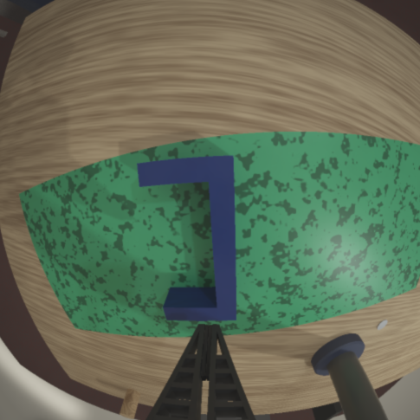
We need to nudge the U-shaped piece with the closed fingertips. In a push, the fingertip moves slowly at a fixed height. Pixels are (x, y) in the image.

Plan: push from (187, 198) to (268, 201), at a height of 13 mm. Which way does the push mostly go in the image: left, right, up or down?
right

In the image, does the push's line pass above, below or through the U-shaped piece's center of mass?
Above it

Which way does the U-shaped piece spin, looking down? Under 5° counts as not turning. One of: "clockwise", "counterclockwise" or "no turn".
clockwise
